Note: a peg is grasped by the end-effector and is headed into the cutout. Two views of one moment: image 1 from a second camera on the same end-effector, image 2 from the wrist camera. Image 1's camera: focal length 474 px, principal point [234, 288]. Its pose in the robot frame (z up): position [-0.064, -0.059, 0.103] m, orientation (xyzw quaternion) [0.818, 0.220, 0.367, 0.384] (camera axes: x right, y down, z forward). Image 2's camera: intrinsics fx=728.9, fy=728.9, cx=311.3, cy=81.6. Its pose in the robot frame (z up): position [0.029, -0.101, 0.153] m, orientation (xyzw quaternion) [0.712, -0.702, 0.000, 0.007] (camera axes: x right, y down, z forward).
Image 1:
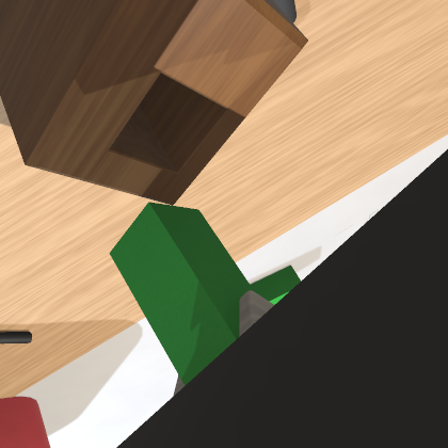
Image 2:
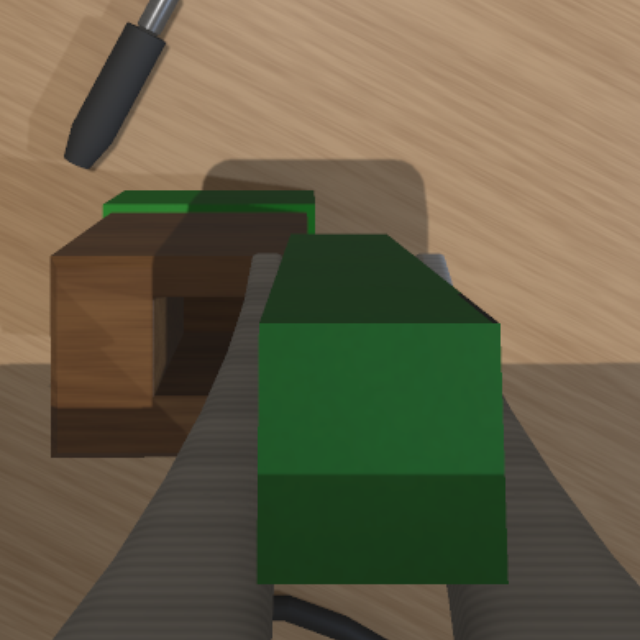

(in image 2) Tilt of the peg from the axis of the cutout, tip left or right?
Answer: Right
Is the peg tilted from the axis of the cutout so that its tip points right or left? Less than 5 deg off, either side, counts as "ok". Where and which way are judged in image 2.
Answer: ok
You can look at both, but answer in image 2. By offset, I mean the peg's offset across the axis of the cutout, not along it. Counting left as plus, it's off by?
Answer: -19 mm
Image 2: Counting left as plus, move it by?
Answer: 19 mm
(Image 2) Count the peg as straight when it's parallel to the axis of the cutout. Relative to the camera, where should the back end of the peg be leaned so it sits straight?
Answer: Away from the camera
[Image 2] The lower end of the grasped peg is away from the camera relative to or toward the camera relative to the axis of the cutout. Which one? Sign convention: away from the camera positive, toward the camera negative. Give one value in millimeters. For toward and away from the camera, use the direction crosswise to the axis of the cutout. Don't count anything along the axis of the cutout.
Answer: -13
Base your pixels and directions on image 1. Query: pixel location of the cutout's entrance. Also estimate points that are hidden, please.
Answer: [170, 129]
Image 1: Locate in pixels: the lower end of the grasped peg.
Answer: [155, 230]
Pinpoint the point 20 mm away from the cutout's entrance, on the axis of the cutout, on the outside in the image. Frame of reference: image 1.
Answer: [221, 216]
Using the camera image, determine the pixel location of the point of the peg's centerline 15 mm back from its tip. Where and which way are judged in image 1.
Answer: [191, 289]
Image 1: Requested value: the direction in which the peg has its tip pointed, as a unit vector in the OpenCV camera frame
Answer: [-0.52, -0.78, 0.33]
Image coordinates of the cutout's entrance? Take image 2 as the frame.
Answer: [203, 347]
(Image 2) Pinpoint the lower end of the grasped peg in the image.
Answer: [338, 282]
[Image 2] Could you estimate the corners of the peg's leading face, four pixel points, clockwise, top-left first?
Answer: [290, 233], [386, 233], [387, 332], [290, 332]
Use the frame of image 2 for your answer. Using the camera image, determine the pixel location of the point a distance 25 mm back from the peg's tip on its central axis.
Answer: [346, 314]
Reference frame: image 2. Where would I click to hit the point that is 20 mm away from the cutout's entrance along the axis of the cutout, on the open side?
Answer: [181, 407]
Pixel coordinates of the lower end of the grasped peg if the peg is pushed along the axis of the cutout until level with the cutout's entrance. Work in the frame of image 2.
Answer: [338, 278]
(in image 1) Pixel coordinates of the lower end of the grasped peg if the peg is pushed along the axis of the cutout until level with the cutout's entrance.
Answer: [151, 223]
